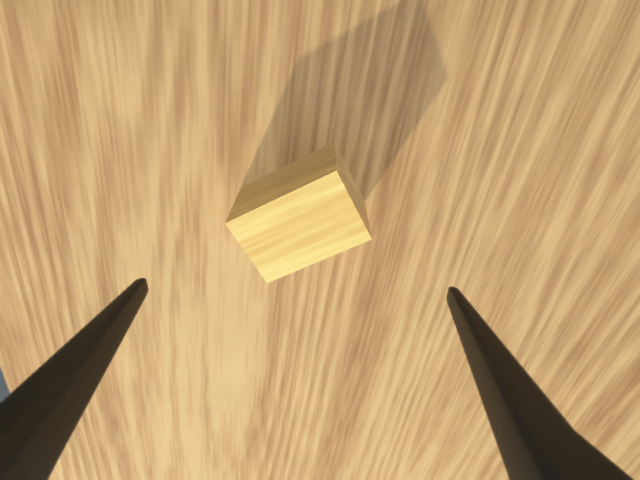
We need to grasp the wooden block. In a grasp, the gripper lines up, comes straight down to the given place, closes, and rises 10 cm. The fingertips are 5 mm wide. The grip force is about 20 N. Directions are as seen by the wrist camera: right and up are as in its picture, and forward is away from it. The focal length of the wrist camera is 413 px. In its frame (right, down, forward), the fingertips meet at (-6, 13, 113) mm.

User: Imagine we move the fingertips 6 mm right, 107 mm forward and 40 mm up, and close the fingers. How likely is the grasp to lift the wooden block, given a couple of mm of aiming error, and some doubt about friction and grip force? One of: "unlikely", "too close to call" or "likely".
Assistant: unlikely

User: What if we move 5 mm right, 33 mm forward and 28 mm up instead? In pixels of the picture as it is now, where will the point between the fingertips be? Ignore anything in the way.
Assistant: (316, 198)

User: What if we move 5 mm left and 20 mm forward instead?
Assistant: (284, 281)

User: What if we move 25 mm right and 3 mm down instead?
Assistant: (387, 298)

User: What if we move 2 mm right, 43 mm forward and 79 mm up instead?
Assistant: (309, 66)
